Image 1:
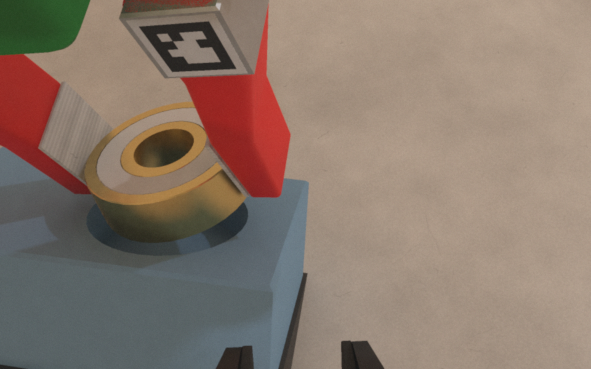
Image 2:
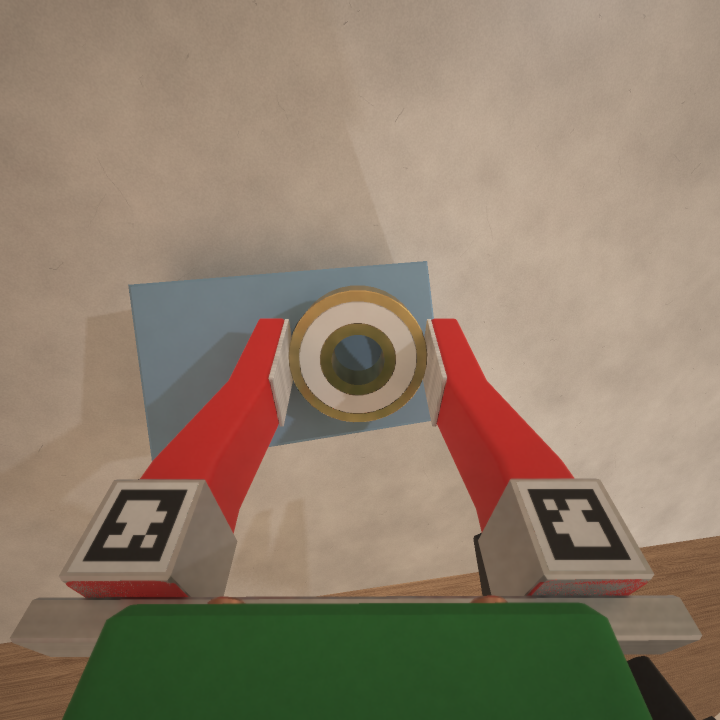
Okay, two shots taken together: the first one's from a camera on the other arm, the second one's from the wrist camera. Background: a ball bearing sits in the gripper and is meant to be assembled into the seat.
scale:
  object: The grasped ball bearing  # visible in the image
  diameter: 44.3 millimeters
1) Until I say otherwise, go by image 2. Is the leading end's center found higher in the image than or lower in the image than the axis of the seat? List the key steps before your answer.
Leading end at (358, 348), seat at (348, 356)
Gap along the axis ≈ 8.1 mm
Pushed straight in, it lands at (354, 349)
Its miss has a component of 6.9 px toward the top of the picture
Scale that way ≈ 2.65 px/mm
Offset = 6.9 / 2.65 = 2.6 mm
Final answer: higher
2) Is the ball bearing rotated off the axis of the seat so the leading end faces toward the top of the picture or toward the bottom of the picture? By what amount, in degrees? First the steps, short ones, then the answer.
Leading end at (358, 348)
10 mm back along its center line: (358, 356)
If it were straight, that would be at (363, 347)
The difference has a component of 9.5 px toward the bottom of the picture
At about 3.04 px/mm, that's 9.5 / 3.04 = 3.1 mm
Its tail end leans asin(3.1 / 10) = 18° that way, so its leading end points toward the top of the picture
Final answer: up, 18°
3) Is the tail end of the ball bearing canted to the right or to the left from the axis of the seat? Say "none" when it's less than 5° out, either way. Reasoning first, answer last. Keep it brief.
Leading end at (358, 348)
10 mm back along its center line: (358, 356)
If it were straight, that would be at (363, 347)
The difference has a component of 4.7 px to the left
At about 3.0 px/mm, that's 4.7 / 3.0 = 1.6 mm
Its tail end leans asin(1.6 / 10) = 9° that way, so its leading end points to the right
Final answer: left
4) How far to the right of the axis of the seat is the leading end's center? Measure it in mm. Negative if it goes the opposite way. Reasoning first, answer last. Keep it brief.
Leading end at (358, 348), seat at (348, 356)
Gap along the axis ≈ 8.1 mm
Pushed straight in, it lands at (354, 349)
Its miss has a component of 5.9 px to the right
Scale that way ≈ 2.62 px/mm
Offset = 5.9 / 2.62 = 2.3 mm
Final answer: 2.3
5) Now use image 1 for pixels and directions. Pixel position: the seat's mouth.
(169, 213)
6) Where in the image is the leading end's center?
(179, 185)
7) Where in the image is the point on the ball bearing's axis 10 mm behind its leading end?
(168, 158)
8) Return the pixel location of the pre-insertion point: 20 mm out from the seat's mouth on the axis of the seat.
(166, 149)
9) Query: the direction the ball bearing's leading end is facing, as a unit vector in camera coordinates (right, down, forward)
[0.19, 0.75, 0.63]
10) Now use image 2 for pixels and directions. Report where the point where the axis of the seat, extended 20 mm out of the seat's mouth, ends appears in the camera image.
(357, 355)
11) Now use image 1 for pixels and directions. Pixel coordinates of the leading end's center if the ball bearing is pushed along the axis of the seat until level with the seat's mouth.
(180, 210)
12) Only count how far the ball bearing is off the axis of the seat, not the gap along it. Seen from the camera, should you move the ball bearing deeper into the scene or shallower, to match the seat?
Shallower
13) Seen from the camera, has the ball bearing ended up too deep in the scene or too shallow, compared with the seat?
Too deep
